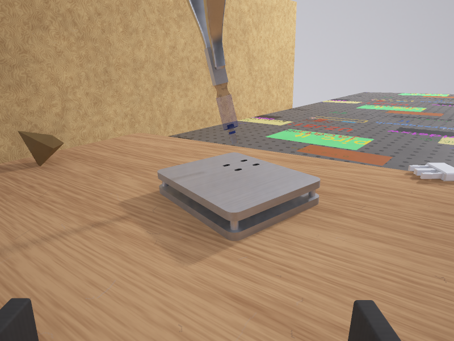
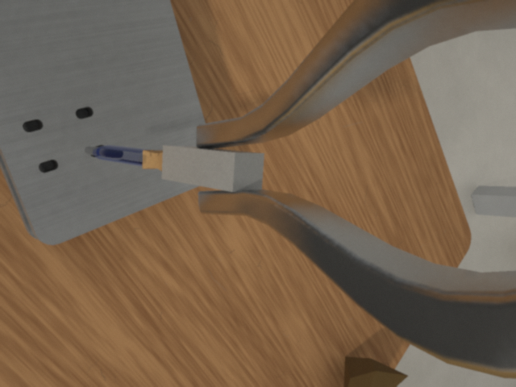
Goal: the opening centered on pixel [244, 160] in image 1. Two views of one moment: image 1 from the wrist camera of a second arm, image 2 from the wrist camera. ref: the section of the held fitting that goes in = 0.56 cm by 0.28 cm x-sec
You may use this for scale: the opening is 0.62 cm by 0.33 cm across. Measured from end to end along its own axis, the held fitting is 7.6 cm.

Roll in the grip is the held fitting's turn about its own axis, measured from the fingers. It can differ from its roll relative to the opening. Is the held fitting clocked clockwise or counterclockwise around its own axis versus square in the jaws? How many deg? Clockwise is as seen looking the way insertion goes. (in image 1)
0°
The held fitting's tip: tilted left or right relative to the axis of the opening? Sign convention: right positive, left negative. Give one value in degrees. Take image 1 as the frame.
12
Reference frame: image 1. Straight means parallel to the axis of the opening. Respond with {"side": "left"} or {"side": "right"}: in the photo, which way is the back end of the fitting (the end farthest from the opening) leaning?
{"side": "left"}
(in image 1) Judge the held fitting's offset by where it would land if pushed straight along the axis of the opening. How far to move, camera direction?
8.7 mm away from the camera.
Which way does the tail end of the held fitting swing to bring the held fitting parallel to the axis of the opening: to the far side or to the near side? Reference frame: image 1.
Near side
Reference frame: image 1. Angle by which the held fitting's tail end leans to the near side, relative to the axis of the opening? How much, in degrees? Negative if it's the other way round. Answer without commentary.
-2
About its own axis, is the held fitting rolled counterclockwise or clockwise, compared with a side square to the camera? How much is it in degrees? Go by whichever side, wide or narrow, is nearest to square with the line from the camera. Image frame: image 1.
Unclear from this view: somewhere between 21° clockwise and 48° counterclockwise. I'd look again from closer, or from another side.
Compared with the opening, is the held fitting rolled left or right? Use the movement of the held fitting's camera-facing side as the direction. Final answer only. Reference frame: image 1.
Left
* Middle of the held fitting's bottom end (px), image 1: (234,143)
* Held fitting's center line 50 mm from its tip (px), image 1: (220,81)
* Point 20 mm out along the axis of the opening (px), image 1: (243,138)
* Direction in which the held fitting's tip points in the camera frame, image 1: [0.23, 0.93, 0.28]
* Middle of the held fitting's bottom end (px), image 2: (91,150)
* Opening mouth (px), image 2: (48,166)
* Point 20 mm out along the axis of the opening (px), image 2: (62,165)
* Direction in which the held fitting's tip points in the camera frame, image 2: [-0.75, -0.13, 0.65]
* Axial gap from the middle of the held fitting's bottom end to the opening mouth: 17.9 mm
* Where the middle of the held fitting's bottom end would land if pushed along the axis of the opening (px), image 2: (77,152)
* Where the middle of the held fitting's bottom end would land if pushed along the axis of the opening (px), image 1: (235,163)
